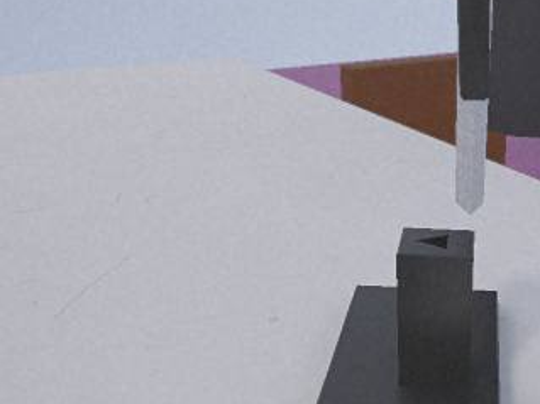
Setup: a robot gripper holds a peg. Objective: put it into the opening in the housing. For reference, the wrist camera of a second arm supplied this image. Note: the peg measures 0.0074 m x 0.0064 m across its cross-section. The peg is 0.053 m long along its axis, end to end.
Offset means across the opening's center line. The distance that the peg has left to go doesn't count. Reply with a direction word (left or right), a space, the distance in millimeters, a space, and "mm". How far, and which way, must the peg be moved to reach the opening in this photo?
left 8.2 mm
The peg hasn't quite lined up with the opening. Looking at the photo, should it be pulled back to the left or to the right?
It should be pulled back to the left.
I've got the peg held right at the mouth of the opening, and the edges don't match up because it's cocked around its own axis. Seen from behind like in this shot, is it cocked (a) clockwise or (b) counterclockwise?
a
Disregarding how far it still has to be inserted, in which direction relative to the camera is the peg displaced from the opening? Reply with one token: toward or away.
away
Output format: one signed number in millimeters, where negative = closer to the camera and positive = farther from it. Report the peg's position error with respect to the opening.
11.1
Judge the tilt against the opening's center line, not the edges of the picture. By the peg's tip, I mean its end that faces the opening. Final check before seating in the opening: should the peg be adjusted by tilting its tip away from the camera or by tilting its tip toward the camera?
It should be adjusted by tilting its tip 10° toward the camera.
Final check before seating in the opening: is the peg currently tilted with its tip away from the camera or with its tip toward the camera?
It is tilted with its tip 10° away from the camera.
